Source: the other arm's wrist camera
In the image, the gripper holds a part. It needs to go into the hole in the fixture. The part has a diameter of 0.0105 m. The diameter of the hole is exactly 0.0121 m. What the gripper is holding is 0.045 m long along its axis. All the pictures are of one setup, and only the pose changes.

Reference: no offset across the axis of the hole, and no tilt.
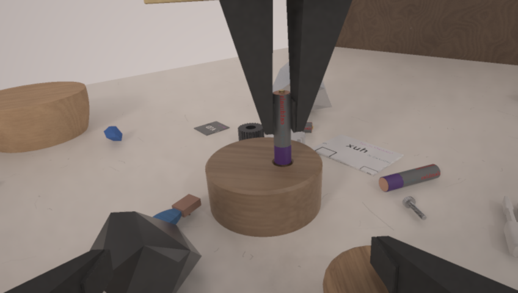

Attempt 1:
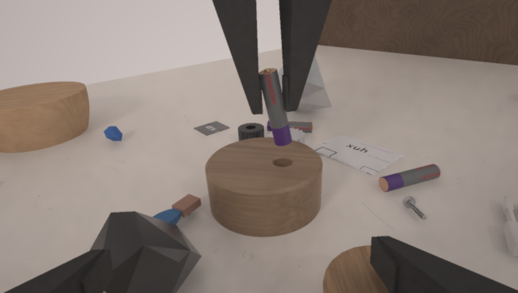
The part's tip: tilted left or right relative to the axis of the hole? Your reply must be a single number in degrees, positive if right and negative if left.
10
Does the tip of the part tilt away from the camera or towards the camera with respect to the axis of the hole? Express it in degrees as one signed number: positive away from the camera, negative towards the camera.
4
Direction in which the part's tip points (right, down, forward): [0.23, 0.85, 0.47]
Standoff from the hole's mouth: 14 mm
